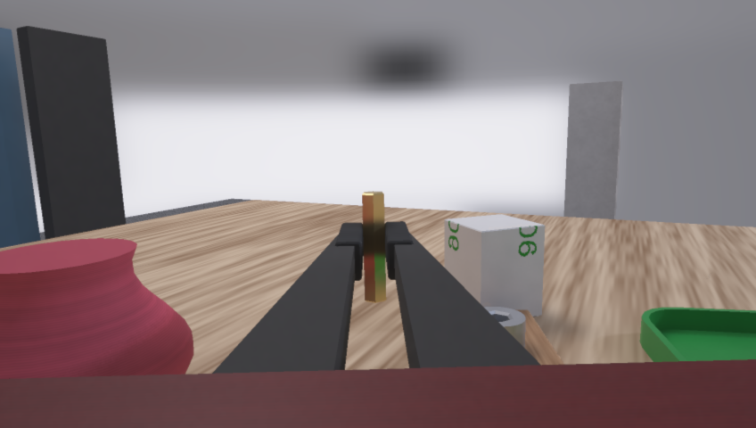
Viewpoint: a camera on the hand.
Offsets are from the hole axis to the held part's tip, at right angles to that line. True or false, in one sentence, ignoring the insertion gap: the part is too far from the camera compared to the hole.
False, it is not too far from the camera.
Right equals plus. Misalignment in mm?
-43.1 mm
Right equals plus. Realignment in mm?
43.1 mm
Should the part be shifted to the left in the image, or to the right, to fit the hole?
It should be shifted to the right.
